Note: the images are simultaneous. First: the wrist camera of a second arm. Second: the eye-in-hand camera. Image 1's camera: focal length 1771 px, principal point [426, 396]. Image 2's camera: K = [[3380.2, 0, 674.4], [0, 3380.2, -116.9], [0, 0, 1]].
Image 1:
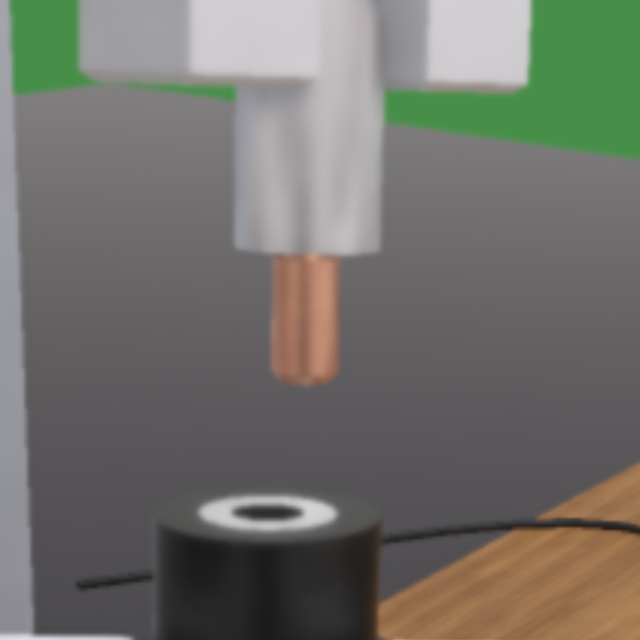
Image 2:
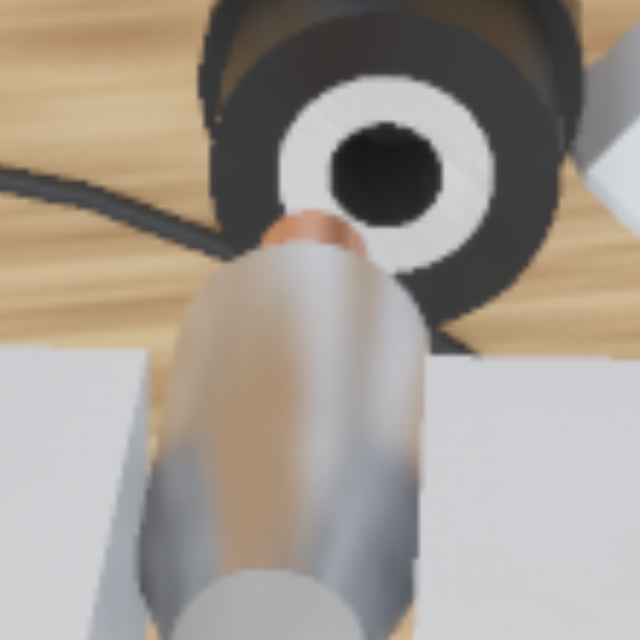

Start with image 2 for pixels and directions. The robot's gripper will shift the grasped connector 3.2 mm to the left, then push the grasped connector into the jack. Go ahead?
Not yet. That move goes the wrong way. Move the grasped connector 3.2 mm to the right. Then push it straight in.
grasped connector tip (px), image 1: [304, 380]
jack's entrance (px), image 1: [267, 513]
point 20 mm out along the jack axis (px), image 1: [271, 271]
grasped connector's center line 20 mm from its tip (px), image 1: [309, 135]
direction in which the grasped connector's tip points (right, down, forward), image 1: [-0.03, 0.98, 0.18]
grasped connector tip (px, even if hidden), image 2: [314, 253]
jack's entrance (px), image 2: [385, 175]
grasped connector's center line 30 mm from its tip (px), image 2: [277, 572]
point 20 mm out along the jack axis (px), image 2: [372, 352]
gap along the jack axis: 10.8 mm
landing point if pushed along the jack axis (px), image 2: [324, 162]
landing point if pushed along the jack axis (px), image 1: [302, 508]
